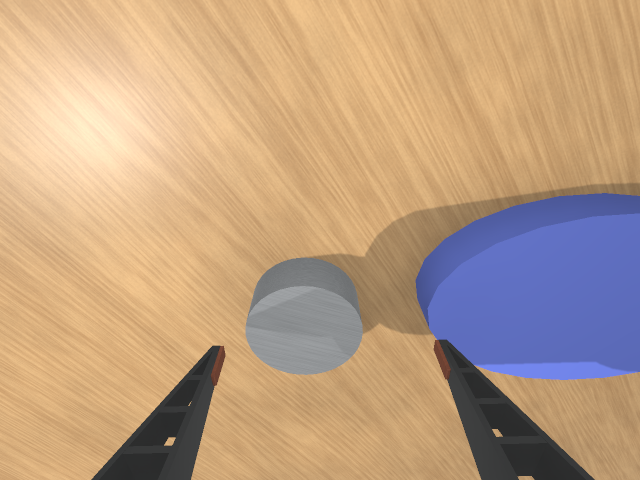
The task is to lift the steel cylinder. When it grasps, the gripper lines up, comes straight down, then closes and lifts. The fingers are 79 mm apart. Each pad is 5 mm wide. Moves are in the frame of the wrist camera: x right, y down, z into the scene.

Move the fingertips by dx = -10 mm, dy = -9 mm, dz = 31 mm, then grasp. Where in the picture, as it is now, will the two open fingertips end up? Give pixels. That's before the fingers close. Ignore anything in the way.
(221, 309) and (390, 305)

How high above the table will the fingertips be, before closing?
5 mm

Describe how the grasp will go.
It's held firmly, and lifts cleanly.
